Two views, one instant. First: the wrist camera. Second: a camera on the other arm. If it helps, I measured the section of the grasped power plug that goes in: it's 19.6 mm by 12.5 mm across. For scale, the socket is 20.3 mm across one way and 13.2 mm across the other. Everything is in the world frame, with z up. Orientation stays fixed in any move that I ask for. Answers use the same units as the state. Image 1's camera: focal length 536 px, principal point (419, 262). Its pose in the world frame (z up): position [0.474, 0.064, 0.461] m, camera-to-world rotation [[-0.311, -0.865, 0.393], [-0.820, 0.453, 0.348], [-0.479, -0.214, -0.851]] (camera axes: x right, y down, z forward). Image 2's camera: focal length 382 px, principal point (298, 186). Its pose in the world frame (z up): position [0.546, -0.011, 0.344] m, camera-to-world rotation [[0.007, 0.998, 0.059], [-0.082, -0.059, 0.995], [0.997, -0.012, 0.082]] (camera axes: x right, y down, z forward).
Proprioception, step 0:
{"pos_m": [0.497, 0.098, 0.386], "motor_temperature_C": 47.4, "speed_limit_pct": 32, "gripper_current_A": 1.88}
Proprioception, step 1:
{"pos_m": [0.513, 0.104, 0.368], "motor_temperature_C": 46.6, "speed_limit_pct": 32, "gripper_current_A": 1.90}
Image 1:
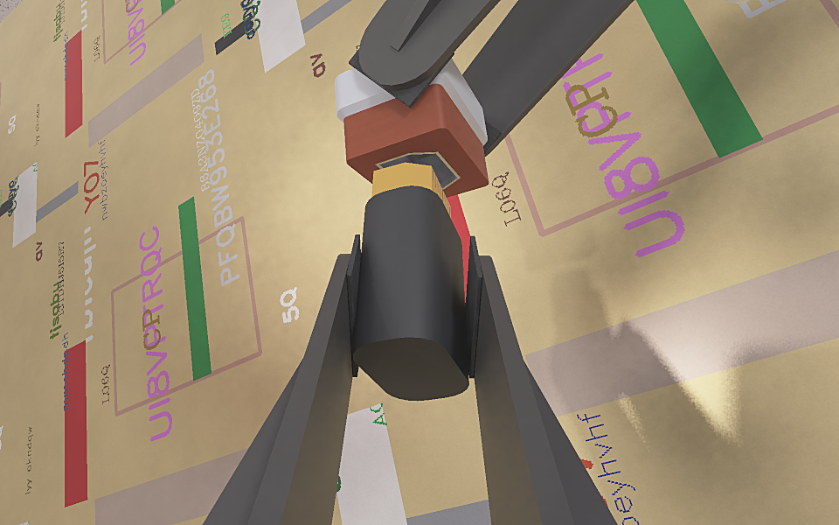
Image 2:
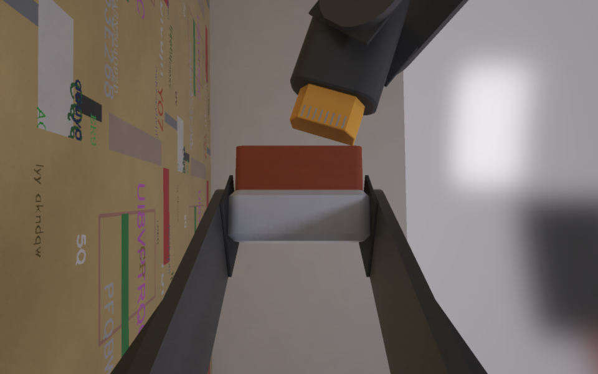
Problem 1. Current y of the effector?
0.104
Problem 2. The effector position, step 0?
[0.497, 0.098, 0.386]
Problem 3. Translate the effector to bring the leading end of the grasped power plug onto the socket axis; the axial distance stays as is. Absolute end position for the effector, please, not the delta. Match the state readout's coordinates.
[0.513, 0.105, 0.361]
